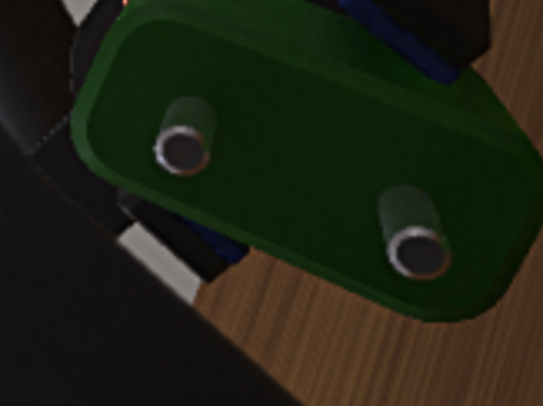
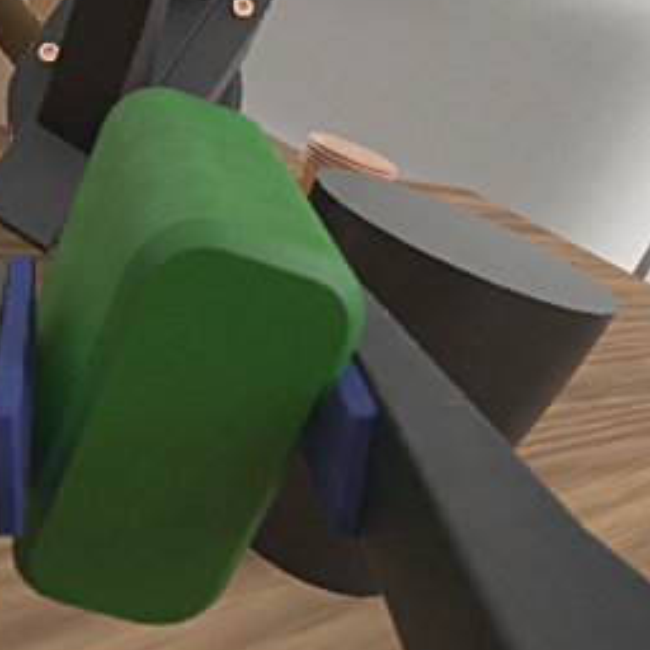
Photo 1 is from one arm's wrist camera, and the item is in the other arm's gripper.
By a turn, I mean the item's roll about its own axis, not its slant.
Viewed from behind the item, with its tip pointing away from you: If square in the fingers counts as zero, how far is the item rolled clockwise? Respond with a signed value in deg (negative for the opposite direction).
+20

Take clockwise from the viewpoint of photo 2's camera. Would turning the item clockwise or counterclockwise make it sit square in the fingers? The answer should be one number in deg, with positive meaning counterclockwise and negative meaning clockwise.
+20

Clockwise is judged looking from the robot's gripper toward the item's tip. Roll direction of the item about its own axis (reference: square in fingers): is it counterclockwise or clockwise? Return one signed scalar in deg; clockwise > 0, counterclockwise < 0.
+20
